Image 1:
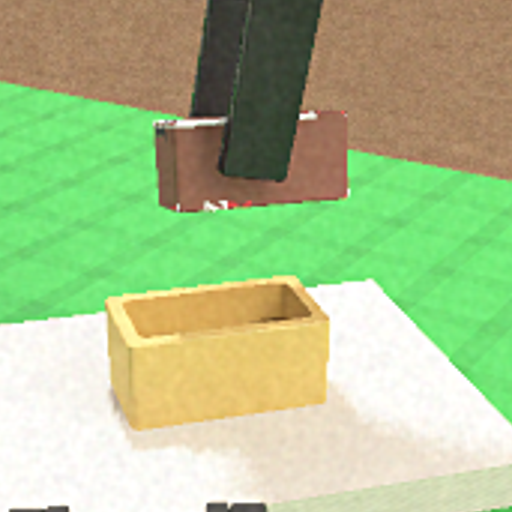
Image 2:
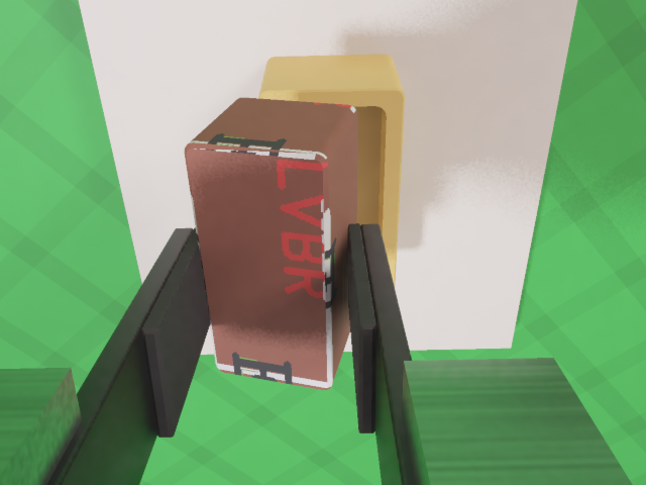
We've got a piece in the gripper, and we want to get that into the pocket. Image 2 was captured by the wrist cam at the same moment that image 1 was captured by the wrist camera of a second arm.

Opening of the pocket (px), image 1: (216, 308)
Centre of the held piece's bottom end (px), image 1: (252, 202)
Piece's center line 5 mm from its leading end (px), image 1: (251, 182)
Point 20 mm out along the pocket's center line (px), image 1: (216, 233)
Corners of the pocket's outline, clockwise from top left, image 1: (120, 301), (286, 281), (314, 316), (139, 339)
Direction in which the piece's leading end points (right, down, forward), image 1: [0.06, 0.93, 0.36]
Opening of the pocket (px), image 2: (333, 203)
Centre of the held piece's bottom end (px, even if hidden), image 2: (300, 216)
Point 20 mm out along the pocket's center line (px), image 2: (335, 253)
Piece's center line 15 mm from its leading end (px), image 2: (274, 261)
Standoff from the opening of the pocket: 24.3 mm
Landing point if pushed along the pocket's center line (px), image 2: (303, 158)
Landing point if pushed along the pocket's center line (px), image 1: (251, 293)
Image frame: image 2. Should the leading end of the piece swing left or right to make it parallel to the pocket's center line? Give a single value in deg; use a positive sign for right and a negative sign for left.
-15.0
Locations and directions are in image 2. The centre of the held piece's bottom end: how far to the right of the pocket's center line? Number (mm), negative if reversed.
-6.5
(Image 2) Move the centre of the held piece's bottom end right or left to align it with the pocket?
Right
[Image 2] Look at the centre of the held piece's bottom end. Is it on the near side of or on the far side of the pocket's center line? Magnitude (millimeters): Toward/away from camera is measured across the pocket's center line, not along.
11.1 mm to the near side
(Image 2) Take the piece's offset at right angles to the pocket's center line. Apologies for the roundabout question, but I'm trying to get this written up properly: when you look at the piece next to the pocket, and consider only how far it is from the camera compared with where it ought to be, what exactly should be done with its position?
Move it farther from the camera
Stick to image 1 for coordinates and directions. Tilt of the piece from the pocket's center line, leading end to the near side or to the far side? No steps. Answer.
Near side
